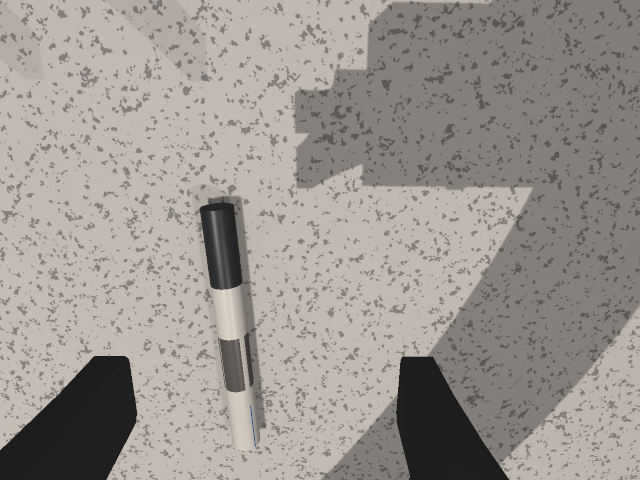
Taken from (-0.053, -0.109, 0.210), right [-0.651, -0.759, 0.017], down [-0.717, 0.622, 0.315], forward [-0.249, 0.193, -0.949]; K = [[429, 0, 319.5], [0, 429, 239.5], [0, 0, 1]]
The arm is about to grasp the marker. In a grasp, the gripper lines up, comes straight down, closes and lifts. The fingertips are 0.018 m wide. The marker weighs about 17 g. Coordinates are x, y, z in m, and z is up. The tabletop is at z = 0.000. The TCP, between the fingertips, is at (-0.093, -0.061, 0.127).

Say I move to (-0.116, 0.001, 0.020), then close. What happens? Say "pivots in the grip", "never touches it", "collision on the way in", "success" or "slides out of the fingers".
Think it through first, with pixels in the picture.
Open fingertips: (170, 346) and (289, 346)
Their height above the table: 0.020 m
Way in: clear.
Between the pads: nothing. They close 0.004 m short of it.
Answer: never touches it

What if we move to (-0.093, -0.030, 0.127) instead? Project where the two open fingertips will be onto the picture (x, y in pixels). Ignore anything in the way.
(47, 457) and (298, 456)

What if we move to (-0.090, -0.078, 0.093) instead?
(211, 270) and (415, 271)

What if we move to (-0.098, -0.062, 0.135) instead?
(141, 419) and (424, 418)

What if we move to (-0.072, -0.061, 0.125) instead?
(65, 318) and (338, 319)

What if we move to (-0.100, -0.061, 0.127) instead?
(155, 404) and (415, 404)
